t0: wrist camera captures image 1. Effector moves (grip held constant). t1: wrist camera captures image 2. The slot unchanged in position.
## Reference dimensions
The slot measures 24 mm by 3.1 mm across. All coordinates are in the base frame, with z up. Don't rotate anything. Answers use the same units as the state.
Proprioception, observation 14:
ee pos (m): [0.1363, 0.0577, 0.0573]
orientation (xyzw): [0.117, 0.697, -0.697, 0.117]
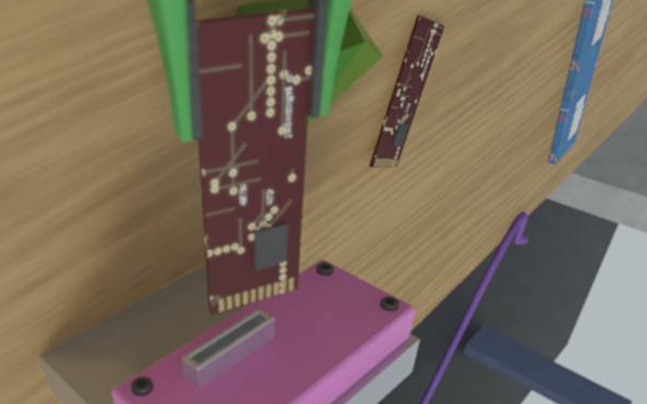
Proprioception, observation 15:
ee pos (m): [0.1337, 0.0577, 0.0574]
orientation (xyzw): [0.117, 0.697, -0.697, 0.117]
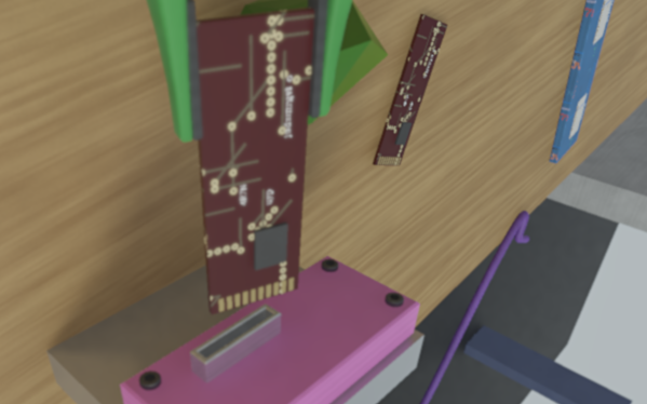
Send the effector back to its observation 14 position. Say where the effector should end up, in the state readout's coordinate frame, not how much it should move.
[0.1363, 0.0577, 0.0573]
